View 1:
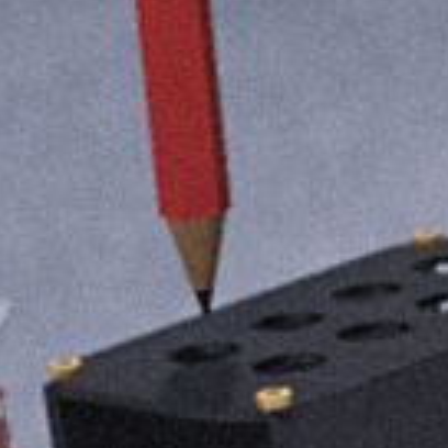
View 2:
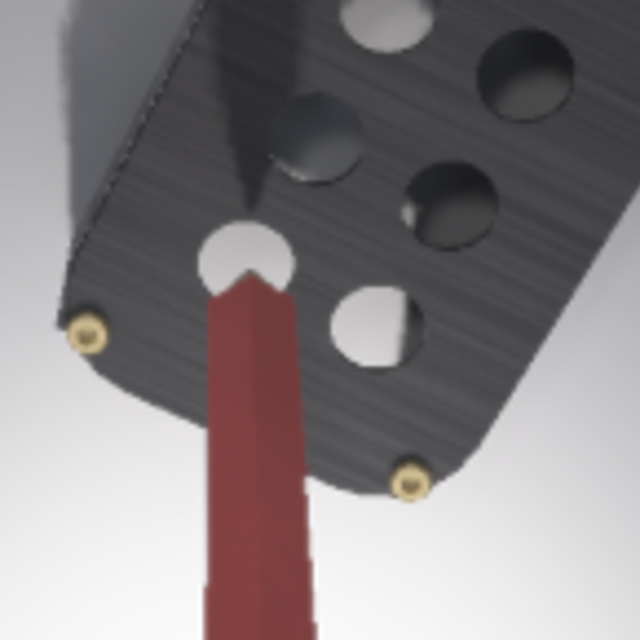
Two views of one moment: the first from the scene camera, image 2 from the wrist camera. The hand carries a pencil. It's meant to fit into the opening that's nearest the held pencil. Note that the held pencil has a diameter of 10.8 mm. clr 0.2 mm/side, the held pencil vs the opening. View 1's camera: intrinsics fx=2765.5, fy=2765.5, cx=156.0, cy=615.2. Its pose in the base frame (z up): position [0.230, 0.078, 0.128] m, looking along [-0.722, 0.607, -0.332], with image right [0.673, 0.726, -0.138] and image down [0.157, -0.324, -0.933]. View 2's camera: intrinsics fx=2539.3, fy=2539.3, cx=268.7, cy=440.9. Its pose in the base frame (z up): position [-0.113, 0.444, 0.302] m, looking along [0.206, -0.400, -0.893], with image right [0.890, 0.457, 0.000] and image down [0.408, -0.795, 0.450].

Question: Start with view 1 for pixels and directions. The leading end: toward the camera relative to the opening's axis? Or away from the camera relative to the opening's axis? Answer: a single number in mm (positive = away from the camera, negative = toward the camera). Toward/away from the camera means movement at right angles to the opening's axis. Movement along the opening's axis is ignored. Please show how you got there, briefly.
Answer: View 1: leading end at [206, 313], opening at [204, 352]
View 2: leading end at [250, 272], opening at [245, 267]
Let g be the gap along the axis, d the offset away from view 1's camera, and s the offset to the right in view 1
s ≈ 1.1 mm
In view 1 it looks 5.6 mm out along the axis: 0.97 g + 0.24 d = 5.6
In view 2 it looks 0.6 mm out along the axis: 0.39 g - 0.85 d - 0.35 s = 0.6
Solving: g = 5.4 mm, d = 1.3 mm
Answer: 1.3

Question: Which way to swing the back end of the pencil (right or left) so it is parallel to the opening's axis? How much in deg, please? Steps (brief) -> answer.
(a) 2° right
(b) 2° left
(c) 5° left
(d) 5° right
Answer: Leading end at [206, 313]
30 mm back along its center line: [184, 107]
If it were straight, that would be at [178, 108]
The difference has a component of 5.9 px right
At about 7.03 px/mm, that's 5.9 / 7.03 = 0.8 mm
Its back end leans asin(0.8 / 30) = 2° that way, so its leading end points left
Answer: b
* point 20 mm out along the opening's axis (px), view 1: [185, 218]
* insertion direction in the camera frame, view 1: [0.14, 0.93, 0.33]
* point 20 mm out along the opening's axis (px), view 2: [244, 338]
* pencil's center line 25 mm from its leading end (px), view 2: [252, 357]
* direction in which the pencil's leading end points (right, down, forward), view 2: [-0.02, -0.42, 0.91]
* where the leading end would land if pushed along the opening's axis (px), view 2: [250, 254]
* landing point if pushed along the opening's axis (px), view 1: [211, 349]

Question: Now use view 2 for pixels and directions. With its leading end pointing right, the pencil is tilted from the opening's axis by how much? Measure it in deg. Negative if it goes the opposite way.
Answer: -1
